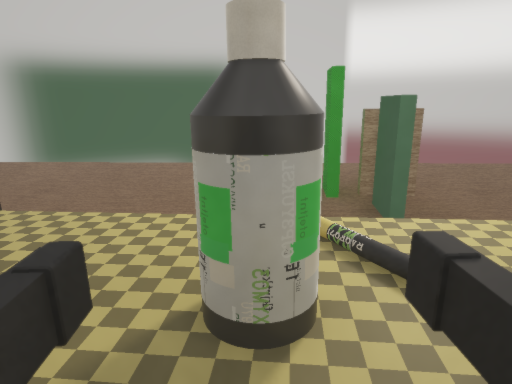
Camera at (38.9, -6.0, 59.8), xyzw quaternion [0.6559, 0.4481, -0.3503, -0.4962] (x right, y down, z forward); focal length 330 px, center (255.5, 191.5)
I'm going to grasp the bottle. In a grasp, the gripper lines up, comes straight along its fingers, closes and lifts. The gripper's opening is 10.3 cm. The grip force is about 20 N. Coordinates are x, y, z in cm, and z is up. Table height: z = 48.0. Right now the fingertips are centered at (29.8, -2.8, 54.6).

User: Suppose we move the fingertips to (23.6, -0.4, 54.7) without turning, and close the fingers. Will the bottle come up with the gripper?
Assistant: Yes.

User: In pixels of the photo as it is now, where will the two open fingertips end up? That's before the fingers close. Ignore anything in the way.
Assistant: (152, 208) and (351, 203)
